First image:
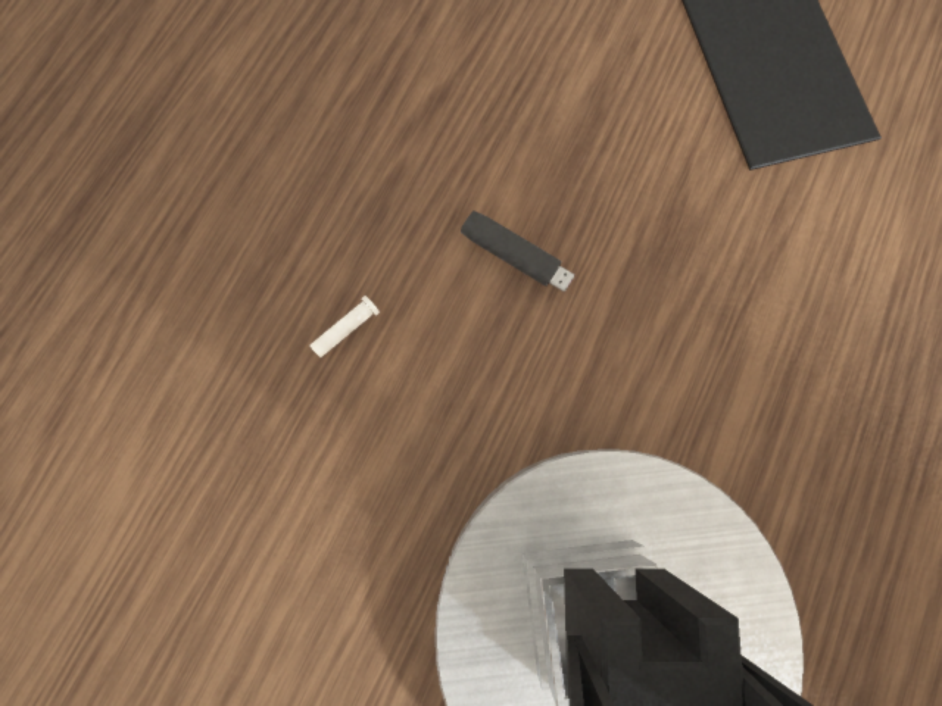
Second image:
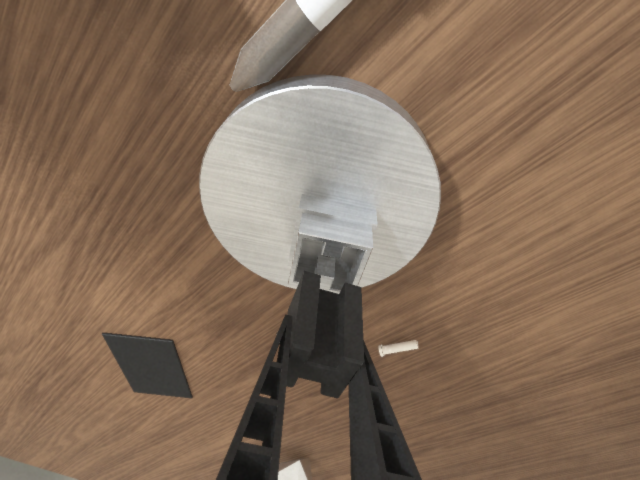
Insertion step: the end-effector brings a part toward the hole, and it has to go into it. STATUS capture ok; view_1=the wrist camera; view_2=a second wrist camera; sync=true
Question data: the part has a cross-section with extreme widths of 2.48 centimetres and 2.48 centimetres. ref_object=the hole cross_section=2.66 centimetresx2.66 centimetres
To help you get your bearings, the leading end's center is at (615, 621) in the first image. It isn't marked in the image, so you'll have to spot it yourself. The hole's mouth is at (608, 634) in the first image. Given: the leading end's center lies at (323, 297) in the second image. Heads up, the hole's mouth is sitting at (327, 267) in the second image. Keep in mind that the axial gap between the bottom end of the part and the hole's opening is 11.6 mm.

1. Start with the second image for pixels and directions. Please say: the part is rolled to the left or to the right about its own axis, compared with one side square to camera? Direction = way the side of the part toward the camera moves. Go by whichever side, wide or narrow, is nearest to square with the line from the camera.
right
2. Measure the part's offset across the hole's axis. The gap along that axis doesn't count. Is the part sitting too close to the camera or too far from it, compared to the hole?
Too far
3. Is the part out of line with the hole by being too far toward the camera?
No
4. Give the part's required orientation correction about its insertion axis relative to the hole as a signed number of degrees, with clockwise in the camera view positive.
-6°
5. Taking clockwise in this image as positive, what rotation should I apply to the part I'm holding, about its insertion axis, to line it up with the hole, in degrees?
-6°
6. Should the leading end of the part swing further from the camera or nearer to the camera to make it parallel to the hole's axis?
nearer
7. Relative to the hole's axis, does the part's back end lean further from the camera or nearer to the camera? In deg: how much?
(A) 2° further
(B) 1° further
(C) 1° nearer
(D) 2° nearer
D
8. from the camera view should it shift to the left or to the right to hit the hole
to the right
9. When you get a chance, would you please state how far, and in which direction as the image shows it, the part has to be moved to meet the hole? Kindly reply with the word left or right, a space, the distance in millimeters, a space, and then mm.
right 0.8 mm
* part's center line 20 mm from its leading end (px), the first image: (643, 655)
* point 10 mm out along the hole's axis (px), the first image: (619, 648)
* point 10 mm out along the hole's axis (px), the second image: (326, 283)
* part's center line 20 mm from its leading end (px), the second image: (320, 335)
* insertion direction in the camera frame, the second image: [0.07, -0.63, 0.78]
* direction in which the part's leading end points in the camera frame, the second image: [0.07, -0.60, 0.80]
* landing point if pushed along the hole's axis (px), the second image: (325, 278)
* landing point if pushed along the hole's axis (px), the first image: (603, 607)
